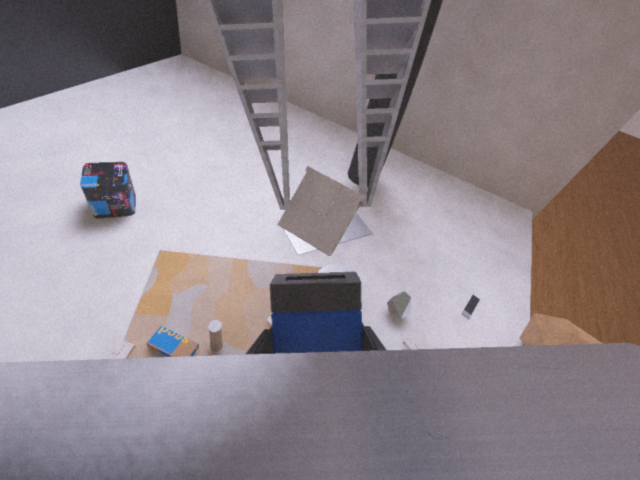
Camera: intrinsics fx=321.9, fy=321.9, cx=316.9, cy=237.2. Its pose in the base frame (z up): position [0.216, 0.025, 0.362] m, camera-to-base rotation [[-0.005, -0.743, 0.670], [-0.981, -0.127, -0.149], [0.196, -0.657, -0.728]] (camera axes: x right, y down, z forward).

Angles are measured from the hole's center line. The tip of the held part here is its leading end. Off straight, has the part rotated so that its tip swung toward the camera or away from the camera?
Toward the camera
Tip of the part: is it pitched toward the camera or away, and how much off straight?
Toward, 1.7°
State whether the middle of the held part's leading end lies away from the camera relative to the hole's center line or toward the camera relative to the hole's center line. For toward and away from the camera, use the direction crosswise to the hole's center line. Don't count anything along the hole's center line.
toward
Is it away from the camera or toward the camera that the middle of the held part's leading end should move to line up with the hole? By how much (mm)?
away, 5.1 mm
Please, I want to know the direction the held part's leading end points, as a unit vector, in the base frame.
[-0.60, 0.36, -0.72]
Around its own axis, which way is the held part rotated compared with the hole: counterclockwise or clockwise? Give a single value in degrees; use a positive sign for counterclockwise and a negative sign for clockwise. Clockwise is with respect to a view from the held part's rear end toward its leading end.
-16.3
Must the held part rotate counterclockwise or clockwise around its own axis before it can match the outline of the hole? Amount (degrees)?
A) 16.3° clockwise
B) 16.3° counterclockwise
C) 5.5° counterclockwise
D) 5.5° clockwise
B
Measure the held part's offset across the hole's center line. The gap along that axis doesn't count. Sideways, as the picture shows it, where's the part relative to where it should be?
Too far left
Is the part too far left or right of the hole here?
left
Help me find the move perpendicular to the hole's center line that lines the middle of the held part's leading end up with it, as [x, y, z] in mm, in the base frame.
[4.0, -4.5, -2.5]
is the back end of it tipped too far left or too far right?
right
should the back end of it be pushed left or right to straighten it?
left
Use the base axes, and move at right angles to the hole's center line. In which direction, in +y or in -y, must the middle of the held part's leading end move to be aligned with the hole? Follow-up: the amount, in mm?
-y, 4.5 mm
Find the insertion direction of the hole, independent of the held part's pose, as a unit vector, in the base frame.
[-0.65, -0.18, -0.74]
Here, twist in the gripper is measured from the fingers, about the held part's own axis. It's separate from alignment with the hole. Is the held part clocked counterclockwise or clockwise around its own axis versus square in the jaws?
clockwise
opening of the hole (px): (315, 277)
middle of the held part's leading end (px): (303, 240)
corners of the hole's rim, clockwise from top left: (286, 276), (344, 274), (345, 278), (284, 280)
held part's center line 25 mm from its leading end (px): (335, 184)
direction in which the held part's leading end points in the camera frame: [-0.49, 0.87, 0.07]
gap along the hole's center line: 16.2 mm
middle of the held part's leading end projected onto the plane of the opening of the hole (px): (305, 281)
